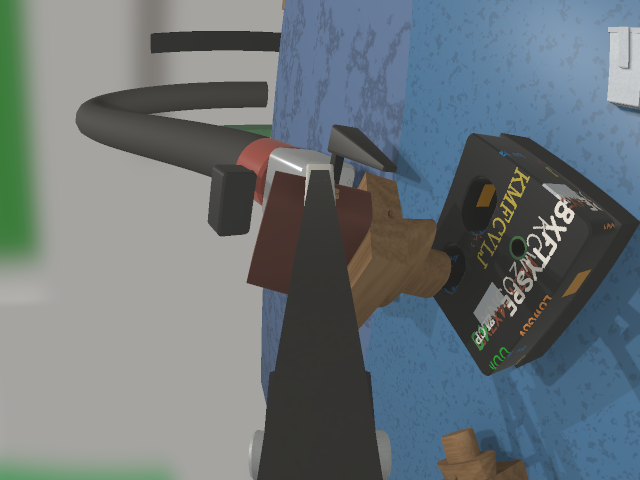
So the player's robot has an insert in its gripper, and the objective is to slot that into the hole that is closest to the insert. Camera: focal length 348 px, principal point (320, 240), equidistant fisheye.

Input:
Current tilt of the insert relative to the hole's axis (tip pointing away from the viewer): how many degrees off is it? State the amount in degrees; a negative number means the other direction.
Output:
-3
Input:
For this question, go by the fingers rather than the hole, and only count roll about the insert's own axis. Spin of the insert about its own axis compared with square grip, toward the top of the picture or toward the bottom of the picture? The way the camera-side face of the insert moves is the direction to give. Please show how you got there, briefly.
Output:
Across its tip, its midline runs from (433, 262) to (439, 290)
Square in the fingers, that would run from (433, 263) to (440, 288)
So it's rolled about 6° toward the bottom of the picture
So: Down
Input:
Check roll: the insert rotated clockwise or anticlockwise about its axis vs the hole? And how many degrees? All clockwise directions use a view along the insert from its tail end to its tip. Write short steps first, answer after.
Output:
Across its tip, its midline runs from (433, 262) to (439, 290)
Matched to the hole, that would run from (432, 264) to (441, 287)
So it's rolled about 11° clockwise
So: Clockwise, 11 degrees
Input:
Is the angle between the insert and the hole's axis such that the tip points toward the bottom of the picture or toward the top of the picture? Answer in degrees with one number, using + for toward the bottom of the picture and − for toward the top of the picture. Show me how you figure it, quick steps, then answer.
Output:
Tip at (436, 275)
50 mm back along its center line: (316, 246)
If it were straight, that would be at (316, 292)
The difference has a component of 46.9 px toward the top of the picture
At about 2.88 px/mm, that's 46.9 / 2.88 = 16.3 mm
Its tail end leans asin(16.3 / 50) = 19° that way, so its tip points toward the bottom of the picture
So: 19
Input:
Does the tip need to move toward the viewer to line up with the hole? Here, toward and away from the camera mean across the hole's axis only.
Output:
No
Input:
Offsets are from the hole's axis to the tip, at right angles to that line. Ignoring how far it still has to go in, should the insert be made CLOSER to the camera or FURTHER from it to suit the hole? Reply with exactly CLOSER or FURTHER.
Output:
FURTHER
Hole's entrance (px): (449, 269)
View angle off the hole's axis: 52 degrees
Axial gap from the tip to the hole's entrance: 8.5 mm
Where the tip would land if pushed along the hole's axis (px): (452, 273)
